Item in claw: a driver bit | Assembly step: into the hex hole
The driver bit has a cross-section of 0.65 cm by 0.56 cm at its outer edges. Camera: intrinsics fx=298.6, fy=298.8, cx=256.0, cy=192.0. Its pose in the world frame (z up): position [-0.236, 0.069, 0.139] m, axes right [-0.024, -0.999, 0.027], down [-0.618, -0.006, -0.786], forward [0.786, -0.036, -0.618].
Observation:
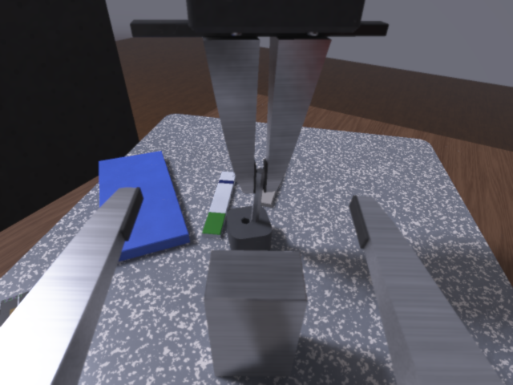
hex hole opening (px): [245, 220]
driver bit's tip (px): [254, 219]
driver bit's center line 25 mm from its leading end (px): [257, 199]
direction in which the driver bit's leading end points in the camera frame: [-0.08, 0.67, 0.74]
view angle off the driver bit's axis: 37 degrees
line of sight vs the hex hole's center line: 46 degrees
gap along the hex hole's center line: 0.6 mm
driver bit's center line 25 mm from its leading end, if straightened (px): [255, 195]
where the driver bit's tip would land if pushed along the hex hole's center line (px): [254, 220]
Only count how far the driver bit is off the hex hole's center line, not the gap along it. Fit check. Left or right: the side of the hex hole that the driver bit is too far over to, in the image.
Right
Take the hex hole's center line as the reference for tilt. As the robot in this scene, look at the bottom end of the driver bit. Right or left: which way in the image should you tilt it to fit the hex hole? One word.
right
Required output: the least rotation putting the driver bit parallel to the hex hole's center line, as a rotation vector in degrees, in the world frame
[-3, 9, 0]
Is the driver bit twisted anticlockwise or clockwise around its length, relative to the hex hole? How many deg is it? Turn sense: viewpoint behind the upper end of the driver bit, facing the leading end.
Can't tell exactly from this view: somewhere between 41 degrees clockwise and 1 degree anticlockwise. A closer look or another angle would help.
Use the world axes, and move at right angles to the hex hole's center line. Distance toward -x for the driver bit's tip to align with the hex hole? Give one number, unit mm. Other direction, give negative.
0.4
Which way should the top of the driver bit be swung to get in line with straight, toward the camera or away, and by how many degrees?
Away from the camera, 9°
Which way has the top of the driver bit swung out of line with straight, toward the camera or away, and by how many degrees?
Toward the camera, 9°
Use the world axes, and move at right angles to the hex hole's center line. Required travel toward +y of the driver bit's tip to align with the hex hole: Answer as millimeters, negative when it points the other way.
7.2
